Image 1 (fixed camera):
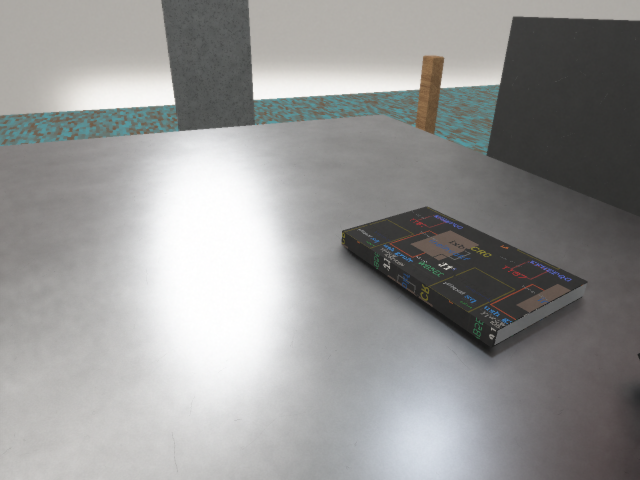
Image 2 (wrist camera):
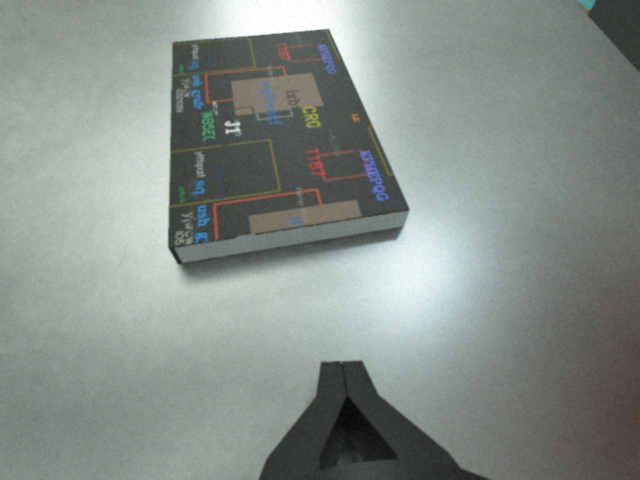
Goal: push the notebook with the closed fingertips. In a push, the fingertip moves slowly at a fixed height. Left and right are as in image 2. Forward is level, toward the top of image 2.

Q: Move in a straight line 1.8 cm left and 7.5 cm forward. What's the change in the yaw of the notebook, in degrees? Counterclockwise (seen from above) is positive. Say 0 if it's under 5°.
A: 0
